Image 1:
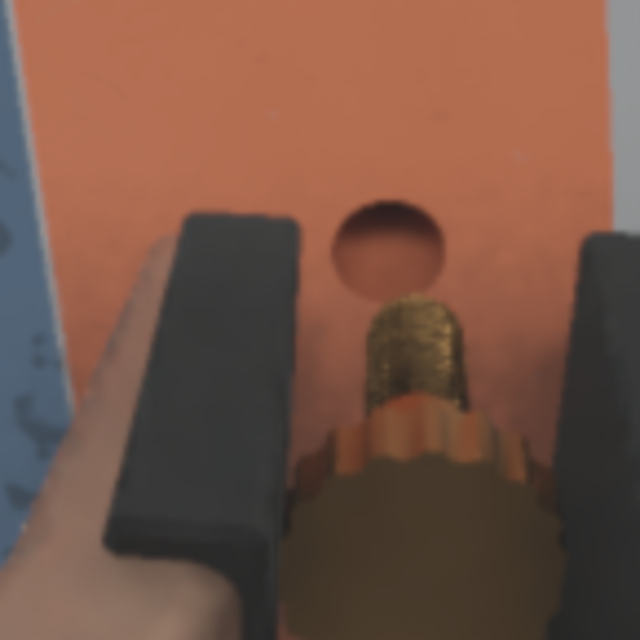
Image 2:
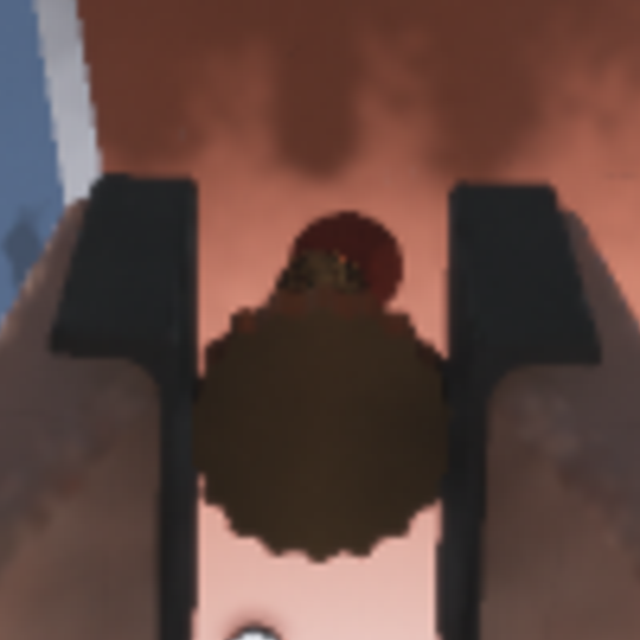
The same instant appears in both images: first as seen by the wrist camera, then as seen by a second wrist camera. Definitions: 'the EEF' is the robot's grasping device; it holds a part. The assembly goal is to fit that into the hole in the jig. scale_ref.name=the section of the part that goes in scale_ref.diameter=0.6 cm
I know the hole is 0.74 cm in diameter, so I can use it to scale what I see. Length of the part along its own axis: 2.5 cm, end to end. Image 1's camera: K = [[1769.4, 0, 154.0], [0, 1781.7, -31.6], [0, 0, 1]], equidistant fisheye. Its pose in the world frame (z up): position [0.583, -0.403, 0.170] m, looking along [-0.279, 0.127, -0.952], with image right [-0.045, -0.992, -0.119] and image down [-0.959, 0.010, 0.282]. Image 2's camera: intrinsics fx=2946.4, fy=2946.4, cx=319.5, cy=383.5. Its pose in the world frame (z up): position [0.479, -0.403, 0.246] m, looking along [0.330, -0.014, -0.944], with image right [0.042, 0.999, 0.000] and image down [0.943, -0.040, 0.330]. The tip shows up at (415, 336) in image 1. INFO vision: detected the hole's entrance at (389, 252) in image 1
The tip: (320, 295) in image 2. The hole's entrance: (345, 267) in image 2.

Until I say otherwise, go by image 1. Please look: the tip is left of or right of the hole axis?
right
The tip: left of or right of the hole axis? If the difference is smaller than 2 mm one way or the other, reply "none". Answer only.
none
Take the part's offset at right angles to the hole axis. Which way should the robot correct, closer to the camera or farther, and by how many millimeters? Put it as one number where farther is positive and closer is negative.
-1.2 mm
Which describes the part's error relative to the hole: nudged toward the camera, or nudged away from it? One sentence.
It's nudged away from the camera.
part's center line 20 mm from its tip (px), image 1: (420, 525)
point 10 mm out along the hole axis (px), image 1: (389, 325)
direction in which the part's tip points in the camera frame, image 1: [0.12, -0.28, 0.95]
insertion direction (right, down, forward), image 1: [0.12, -0.28, 0.95]
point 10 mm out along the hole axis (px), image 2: (346, 316)
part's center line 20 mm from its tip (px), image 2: (320, 408)
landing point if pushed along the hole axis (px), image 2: (320, 251)
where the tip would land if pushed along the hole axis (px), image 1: (412, 268)
